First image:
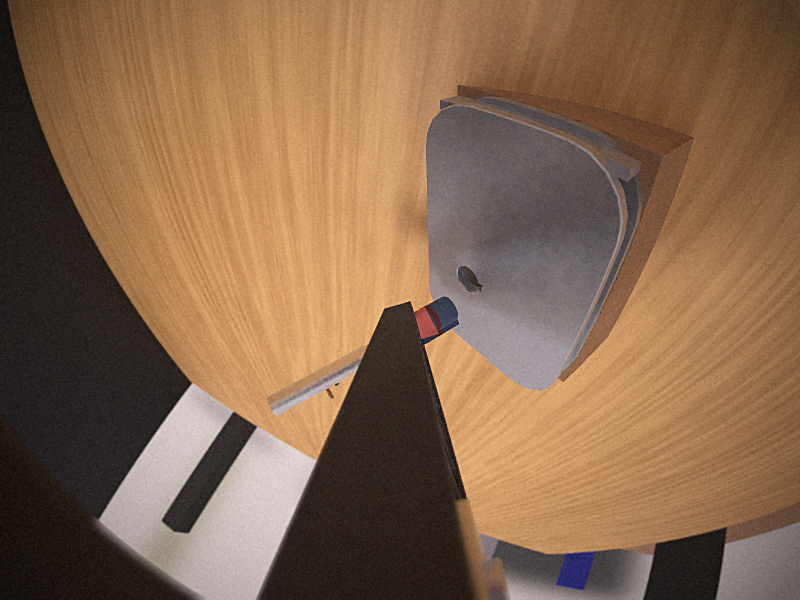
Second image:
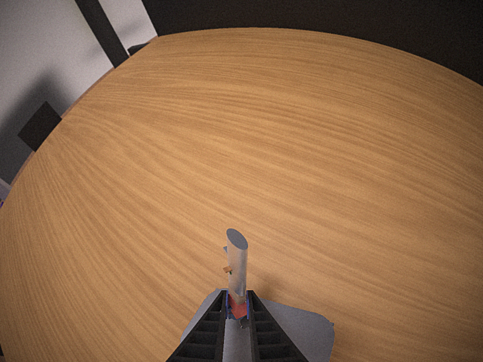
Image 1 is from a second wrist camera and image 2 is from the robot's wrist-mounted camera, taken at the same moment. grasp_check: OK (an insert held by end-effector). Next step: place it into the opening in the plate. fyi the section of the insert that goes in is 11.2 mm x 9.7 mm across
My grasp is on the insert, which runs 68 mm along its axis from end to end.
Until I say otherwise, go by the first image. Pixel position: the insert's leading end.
(449, 308)

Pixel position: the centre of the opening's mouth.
(467, 279)

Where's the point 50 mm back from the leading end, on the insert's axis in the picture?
(321, 379)

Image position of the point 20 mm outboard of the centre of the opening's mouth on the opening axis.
(425, 307)

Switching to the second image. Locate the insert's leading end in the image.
(237, 314)

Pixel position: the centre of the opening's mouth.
(247, 320)

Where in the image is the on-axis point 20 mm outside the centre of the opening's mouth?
(247, 309)

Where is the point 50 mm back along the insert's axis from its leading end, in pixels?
(236, 265)

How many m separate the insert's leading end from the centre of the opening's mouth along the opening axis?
0.010 m

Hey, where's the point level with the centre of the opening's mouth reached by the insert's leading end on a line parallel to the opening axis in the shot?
(237, 319)

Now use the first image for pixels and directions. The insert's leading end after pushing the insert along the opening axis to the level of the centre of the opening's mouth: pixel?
(469, 294)

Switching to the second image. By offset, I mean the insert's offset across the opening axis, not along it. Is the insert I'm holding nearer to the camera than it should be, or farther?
It's farther than it should be.

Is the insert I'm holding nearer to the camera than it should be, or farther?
It's farther than it should be.

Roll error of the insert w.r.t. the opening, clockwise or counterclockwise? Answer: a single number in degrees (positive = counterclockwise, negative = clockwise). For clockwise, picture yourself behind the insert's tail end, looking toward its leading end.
-37

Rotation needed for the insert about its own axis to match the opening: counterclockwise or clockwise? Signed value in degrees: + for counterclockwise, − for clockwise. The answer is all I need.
37

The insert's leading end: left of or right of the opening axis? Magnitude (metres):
left, 0.006 m

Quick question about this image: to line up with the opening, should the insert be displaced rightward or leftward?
It should be displaced rightward.

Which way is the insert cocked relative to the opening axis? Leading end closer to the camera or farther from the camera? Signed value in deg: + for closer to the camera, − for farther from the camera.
5

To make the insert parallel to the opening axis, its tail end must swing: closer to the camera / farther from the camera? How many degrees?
closer, 5°

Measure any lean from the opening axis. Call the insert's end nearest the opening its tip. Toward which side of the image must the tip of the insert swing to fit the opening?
Right

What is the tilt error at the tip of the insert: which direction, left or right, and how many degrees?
Left, 3°

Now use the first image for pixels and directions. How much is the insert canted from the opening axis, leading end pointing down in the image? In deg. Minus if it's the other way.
5

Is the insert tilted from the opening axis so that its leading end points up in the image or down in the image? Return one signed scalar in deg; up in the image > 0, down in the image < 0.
-5
